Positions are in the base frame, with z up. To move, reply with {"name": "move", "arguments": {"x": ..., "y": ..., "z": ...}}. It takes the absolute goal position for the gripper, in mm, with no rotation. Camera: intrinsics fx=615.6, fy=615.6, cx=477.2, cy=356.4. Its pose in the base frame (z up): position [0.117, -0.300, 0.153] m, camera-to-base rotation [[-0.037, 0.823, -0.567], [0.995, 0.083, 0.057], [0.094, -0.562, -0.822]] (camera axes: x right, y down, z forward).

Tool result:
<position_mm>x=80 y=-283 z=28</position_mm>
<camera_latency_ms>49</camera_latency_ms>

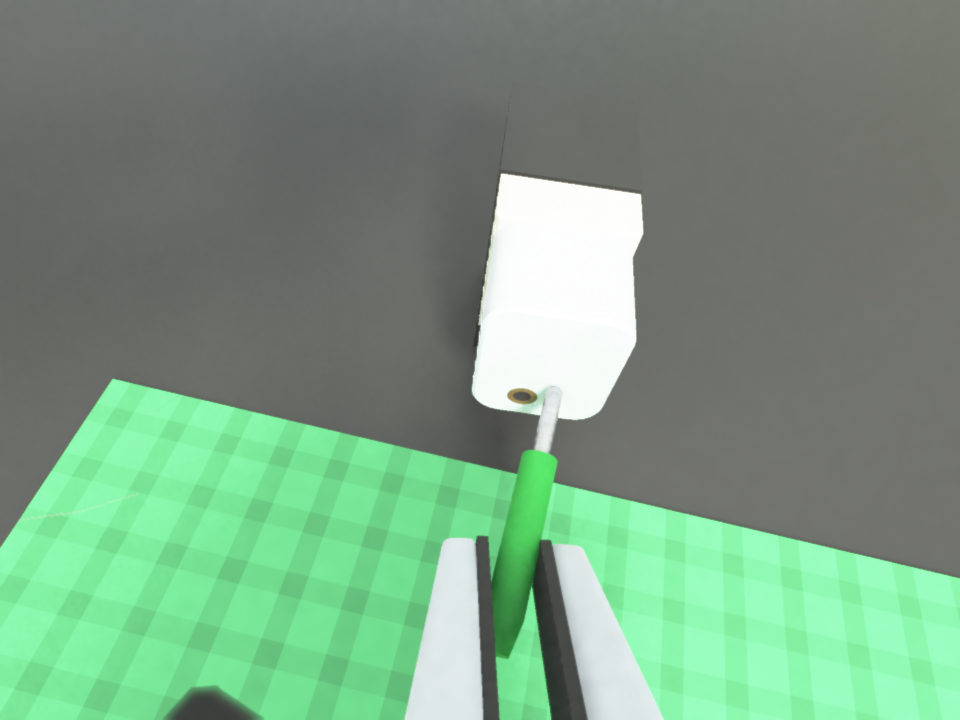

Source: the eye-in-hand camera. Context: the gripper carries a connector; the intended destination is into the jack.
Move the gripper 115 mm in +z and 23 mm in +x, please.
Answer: {"name": "move", "arguments": {"x": 103, "y": -283, "z": 143}}

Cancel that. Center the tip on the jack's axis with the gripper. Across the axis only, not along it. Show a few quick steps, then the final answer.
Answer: Now at x=80 y=-283 z=28
Move by x=-1 y=-7 z=-6
x: 80 - 1 = 79
y: -283 - 7 = -290
z: 28 - 6 = 22
Answer: {"name": "move", "arguments": {"x": 79, "y": -290, "z": 22}}
